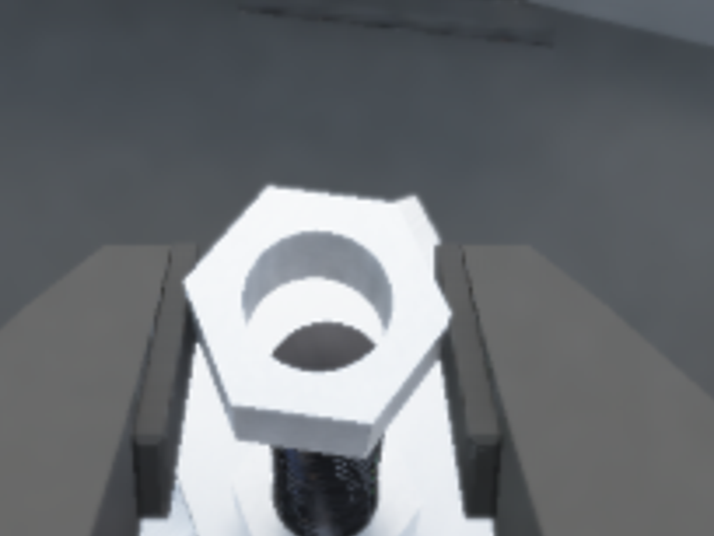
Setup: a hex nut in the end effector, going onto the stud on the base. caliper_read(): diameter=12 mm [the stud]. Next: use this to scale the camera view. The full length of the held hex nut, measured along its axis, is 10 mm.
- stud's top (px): (327,375)
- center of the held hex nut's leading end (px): (315,343)
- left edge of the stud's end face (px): (266,375)
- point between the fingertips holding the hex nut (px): (316,276)
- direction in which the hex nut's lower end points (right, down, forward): [-0.02, 0.52, 0.85]
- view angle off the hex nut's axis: 21 deg
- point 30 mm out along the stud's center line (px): (330,207)
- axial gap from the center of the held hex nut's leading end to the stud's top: 6.9 mm
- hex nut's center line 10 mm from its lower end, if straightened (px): (314,291)
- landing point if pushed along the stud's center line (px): (315,375)
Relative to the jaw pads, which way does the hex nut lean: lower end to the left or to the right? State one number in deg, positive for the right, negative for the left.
-1
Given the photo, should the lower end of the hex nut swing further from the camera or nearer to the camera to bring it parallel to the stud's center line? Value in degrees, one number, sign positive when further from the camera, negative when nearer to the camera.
-5
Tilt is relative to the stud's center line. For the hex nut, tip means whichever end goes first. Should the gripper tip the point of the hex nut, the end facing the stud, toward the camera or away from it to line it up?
Toward the camera
